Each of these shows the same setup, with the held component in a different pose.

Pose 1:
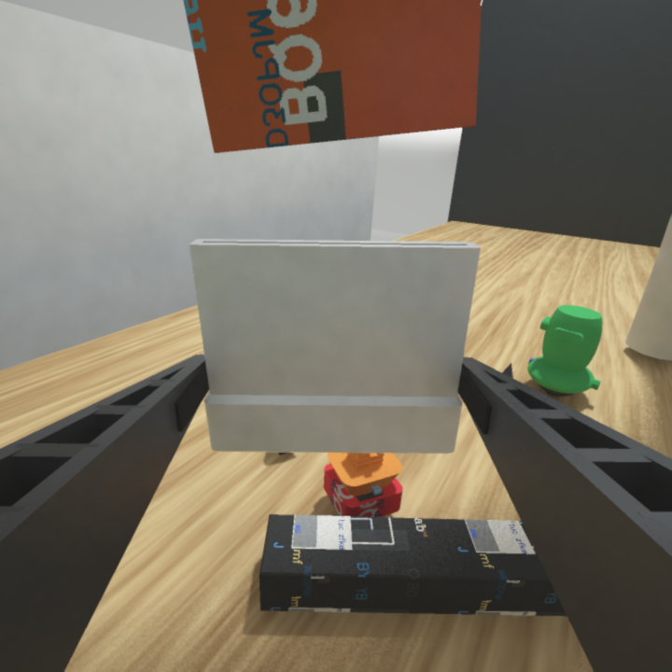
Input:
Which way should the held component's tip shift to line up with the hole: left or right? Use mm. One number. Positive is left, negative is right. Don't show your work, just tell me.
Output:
0.7
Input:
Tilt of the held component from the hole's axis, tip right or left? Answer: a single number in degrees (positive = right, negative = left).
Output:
6
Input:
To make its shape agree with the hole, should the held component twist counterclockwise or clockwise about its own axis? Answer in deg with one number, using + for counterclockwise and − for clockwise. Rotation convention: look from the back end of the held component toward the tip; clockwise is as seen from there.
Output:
5
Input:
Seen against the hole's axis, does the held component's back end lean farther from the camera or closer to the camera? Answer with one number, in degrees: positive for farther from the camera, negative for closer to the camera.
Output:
0
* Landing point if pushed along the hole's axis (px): (338, 234)
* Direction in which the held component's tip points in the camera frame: [0.09, 0.90, 0.43]

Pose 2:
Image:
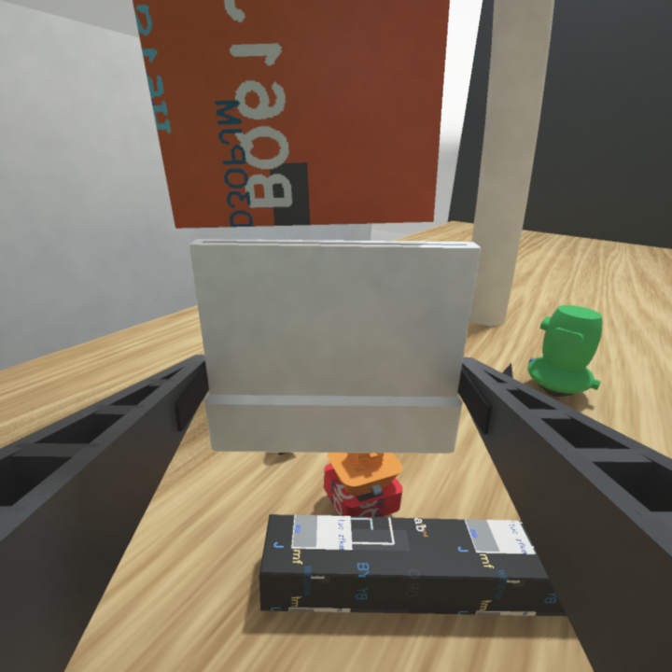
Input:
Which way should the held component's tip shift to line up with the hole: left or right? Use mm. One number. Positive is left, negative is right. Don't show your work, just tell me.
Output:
-6.4
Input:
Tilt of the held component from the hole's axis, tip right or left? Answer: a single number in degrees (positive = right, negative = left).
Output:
2
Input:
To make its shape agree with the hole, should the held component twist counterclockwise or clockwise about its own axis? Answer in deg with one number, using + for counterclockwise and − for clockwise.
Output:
0
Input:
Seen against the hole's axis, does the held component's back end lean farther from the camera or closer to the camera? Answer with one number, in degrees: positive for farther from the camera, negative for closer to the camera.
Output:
0
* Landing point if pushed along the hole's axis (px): (304, 239)
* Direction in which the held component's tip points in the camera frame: [0.02, 0.90, 0.43]

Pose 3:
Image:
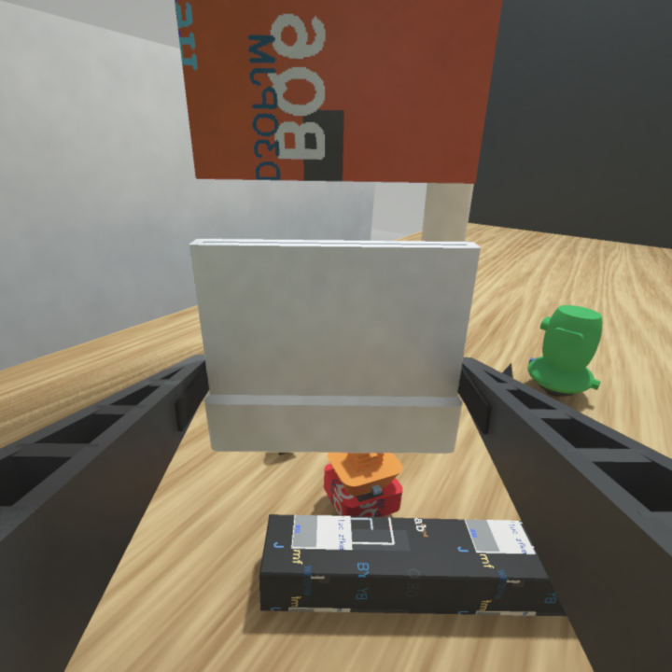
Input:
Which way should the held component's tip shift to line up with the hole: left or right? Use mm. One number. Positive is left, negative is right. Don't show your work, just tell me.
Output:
0.0
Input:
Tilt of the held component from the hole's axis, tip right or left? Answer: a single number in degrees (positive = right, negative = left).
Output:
0
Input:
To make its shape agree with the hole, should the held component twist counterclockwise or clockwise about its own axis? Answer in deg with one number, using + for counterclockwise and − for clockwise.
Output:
0
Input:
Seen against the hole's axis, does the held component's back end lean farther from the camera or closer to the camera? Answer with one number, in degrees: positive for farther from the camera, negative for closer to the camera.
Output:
0
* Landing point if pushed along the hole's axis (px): (335, 243)
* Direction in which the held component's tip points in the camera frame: [-0.02, 0.91, 0.42]

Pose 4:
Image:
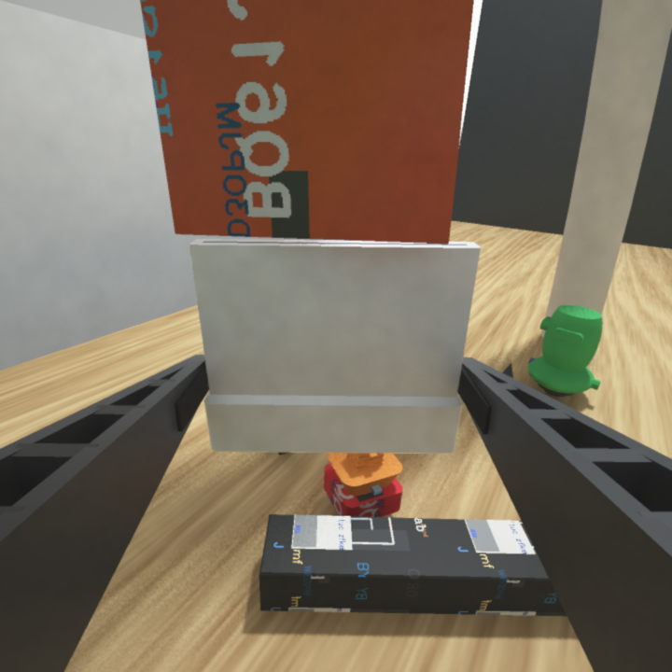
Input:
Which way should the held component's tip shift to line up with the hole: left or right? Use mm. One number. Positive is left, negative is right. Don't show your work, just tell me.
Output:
-6.2
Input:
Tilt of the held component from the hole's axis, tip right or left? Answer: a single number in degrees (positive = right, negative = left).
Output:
1
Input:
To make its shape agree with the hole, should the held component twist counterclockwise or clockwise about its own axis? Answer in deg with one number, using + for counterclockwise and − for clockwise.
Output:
12
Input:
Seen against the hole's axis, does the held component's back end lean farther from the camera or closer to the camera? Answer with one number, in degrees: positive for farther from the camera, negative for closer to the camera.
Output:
2
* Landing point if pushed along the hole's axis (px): (303, 249)
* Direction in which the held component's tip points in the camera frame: [0.00, 0.92, 0.39]
